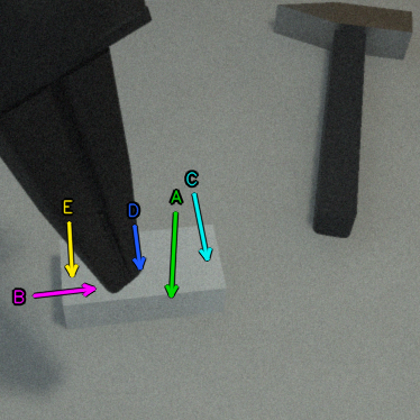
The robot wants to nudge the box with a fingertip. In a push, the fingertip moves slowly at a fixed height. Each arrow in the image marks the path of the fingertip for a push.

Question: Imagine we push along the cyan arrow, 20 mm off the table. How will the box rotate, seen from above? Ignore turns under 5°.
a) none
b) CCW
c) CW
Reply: c

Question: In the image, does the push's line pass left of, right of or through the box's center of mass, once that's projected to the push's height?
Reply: Right of it

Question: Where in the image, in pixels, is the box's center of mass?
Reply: (141, 275)

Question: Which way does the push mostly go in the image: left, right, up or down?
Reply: down
